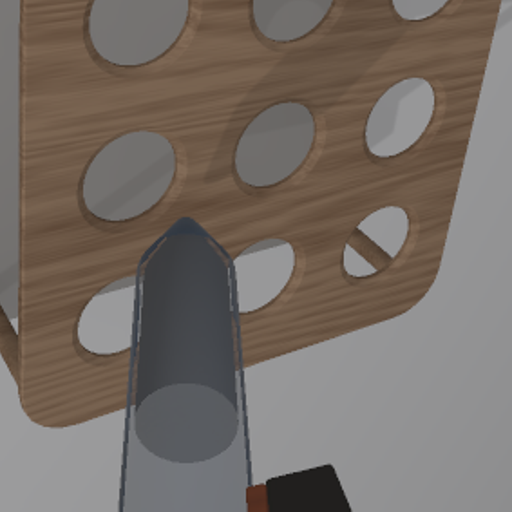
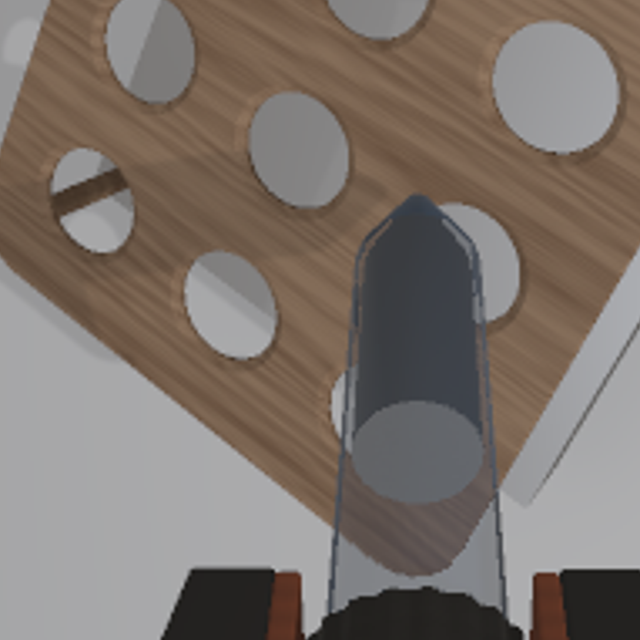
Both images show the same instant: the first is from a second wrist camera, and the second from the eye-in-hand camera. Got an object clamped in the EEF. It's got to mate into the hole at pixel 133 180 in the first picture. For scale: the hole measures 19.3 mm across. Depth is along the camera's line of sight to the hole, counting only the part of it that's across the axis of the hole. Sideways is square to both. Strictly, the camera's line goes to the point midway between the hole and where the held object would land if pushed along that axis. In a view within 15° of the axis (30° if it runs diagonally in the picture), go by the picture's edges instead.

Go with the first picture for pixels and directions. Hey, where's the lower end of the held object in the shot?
(186, 226)
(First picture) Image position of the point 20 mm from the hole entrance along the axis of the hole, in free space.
(186, 240)
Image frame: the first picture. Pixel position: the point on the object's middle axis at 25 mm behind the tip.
(186, 311)
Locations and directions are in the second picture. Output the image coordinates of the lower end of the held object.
(417, 206)
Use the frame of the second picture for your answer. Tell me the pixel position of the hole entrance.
(458, 267)
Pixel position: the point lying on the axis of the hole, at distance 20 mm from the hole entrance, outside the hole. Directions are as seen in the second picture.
(398, 316)
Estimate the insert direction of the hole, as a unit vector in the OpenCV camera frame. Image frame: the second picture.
[0.44, -0.17, 0.88]
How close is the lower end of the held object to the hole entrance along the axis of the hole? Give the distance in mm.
6 mm
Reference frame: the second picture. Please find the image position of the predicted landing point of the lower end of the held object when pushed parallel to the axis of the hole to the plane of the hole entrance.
(435, 194)
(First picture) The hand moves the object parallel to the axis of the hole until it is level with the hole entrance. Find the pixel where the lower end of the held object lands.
(170, 209)
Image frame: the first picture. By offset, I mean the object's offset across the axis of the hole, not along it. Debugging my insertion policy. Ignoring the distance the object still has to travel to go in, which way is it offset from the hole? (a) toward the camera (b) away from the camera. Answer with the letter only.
b
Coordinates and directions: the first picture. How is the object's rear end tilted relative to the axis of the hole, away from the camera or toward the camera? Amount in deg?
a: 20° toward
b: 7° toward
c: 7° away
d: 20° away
a
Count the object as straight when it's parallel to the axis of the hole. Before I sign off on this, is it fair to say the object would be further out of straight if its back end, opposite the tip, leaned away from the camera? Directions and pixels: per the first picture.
No
